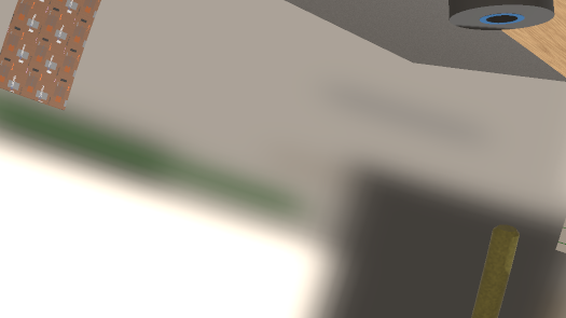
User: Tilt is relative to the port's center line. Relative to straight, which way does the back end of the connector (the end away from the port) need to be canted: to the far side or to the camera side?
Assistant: Camera side
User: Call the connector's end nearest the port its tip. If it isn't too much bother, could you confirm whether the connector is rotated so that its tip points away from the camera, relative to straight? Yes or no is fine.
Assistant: No
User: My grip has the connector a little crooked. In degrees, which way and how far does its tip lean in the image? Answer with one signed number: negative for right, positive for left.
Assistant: -11°
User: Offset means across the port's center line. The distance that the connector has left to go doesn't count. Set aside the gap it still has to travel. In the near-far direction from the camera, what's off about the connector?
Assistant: It's too far from the camera.
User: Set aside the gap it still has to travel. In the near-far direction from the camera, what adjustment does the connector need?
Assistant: Move it nearer the camera.
